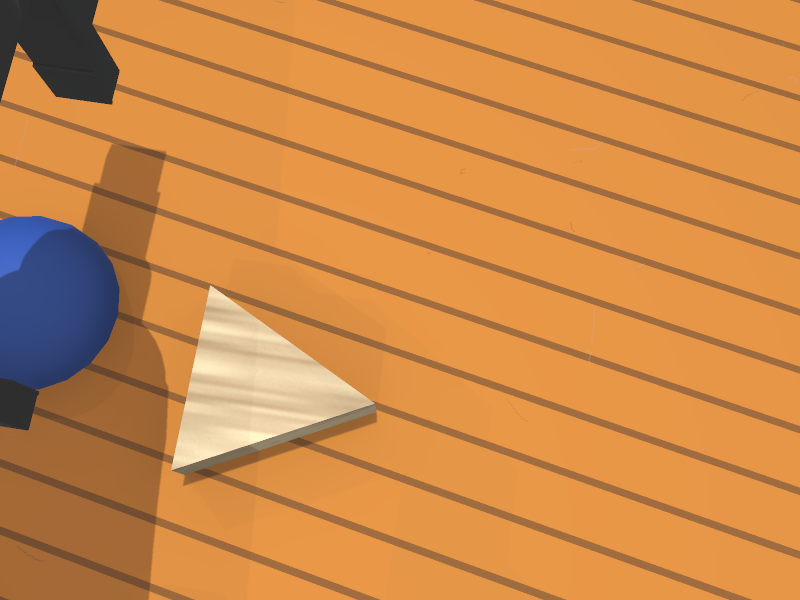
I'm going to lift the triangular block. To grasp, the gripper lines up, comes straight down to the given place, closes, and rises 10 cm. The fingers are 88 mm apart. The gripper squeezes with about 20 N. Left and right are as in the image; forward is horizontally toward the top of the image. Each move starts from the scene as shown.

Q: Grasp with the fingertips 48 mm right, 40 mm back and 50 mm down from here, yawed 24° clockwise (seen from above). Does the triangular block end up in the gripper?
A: Yes.

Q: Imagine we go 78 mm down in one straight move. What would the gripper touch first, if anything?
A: The table
